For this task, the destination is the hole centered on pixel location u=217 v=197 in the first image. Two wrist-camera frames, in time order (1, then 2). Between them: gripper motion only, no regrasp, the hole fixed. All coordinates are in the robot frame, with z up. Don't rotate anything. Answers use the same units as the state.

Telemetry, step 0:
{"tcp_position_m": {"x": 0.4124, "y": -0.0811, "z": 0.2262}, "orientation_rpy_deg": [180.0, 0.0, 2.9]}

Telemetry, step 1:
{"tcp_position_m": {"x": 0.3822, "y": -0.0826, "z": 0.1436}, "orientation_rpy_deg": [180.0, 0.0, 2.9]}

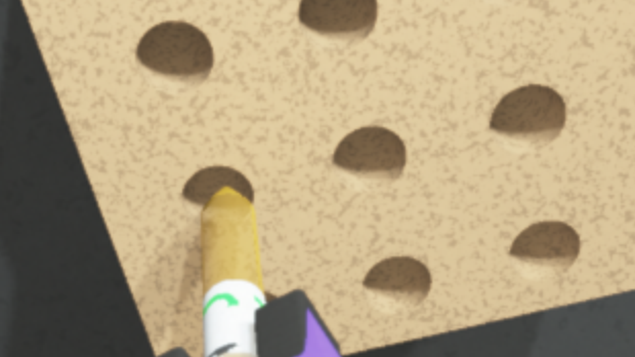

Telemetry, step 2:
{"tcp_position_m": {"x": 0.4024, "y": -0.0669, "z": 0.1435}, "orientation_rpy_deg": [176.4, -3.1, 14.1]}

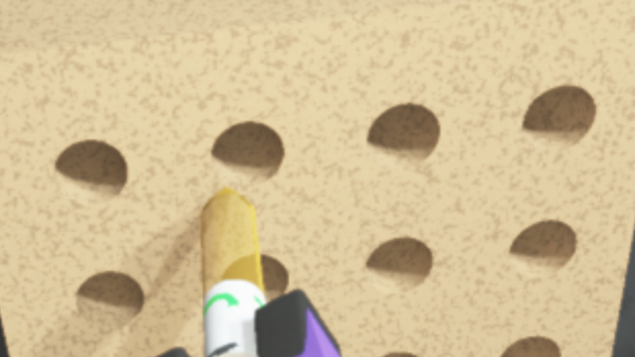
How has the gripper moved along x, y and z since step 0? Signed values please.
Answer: {"x": -0.0100, "y": 0.0142, "z": -0.0827}
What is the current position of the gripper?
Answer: {"x": 0.4024, "y": -0.0669, "z": 0.1435}
